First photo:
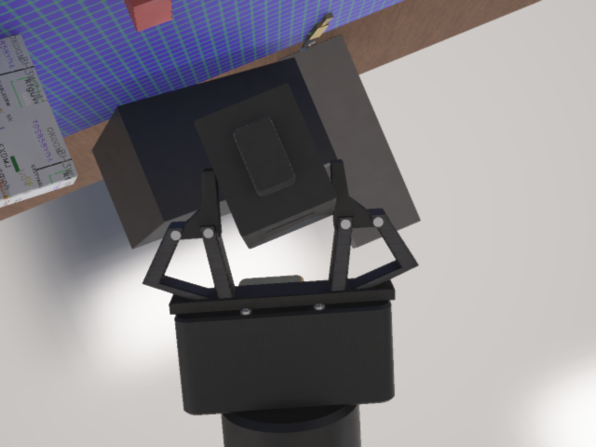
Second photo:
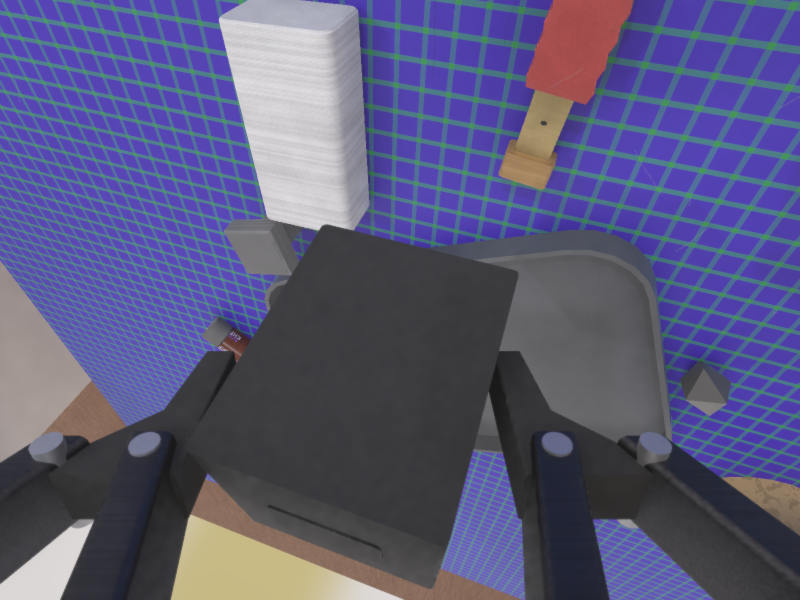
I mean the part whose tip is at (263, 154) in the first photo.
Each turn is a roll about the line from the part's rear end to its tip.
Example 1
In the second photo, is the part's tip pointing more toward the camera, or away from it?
away
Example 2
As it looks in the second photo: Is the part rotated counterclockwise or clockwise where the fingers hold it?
clockwise
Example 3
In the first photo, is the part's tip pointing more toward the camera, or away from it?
toward
